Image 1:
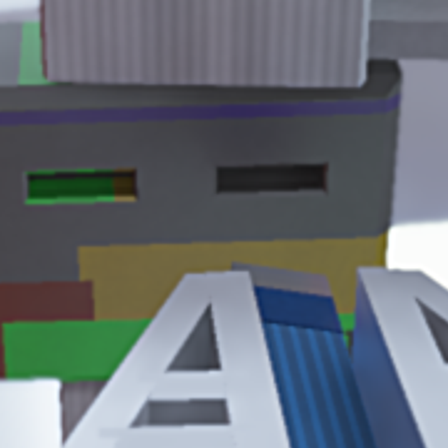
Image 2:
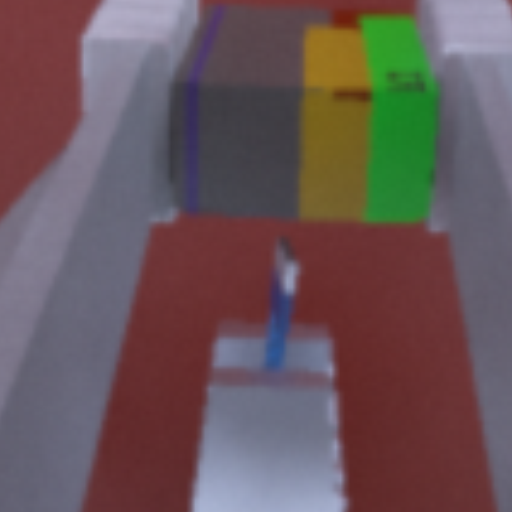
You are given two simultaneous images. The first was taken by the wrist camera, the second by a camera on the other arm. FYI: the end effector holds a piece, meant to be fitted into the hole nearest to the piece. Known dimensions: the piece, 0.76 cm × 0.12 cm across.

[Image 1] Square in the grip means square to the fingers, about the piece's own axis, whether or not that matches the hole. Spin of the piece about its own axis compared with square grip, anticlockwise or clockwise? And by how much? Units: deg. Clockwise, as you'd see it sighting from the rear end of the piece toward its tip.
11 degrees clockwise

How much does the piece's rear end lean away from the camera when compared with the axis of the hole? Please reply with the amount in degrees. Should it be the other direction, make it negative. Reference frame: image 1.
-5

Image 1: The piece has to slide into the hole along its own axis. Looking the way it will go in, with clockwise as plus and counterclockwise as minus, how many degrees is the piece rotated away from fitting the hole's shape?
+11°

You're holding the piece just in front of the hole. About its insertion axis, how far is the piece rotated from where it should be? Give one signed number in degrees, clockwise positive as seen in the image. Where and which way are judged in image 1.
+11°

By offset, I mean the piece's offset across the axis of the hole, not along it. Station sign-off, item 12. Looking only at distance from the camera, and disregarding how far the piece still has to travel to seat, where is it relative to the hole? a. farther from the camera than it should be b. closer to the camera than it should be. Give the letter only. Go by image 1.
a

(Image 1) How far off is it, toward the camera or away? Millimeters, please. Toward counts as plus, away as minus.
-4.2 mm

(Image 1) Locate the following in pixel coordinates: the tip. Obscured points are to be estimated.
(277, 275)

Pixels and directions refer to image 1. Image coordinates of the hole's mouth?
(270, 180)

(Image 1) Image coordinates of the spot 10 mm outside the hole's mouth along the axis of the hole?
(283, 236)

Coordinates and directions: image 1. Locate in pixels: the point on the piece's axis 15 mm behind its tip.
(299, 361)

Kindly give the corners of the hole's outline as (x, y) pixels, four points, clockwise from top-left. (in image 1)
(216, 168), (324, 165), (323, 191), (216, 195)

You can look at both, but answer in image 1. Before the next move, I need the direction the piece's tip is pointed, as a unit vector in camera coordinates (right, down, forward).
[0.01, -0.46, 0.89]

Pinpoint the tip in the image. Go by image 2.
(287, 249)

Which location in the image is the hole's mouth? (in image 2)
(253, 186)

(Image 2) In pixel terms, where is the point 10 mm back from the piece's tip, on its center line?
(278, 319)

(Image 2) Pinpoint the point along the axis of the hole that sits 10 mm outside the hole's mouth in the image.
(251, 260)

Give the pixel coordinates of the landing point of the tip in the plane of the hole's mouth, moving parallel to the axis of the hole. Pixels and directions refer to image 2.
(289, 187)

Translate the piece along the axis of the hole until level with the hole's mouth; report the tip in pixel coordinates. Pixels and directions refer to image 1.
(267, 227)

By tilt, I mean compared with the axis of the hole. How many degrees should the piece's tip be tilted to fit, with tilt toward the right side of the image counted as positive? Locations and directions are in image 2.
-5°
